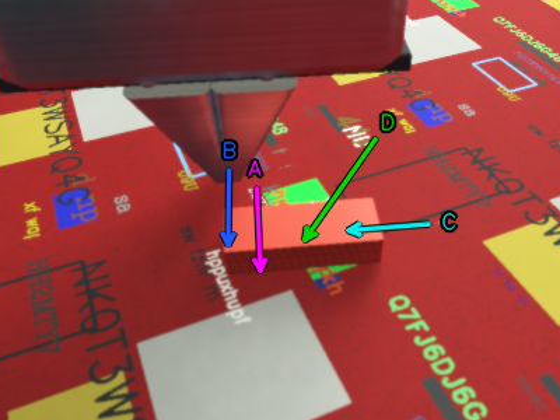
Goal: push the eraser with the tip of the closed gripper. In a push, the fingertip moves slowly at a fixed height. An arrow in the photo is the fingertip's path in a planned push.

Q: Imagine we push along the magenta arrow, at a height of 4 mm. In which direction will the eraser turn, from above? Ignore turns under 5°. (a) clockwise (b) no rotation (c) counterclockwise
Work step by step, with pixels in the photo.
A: The push goes from (256, 187) to (260, 270).
In the photo, it goes mostly down.
The center of mass is at (302, 235).
The push's line passes left of the center of mass.
Pushing down, left of the center of mass, turns it counterclockwise.
Answer: c
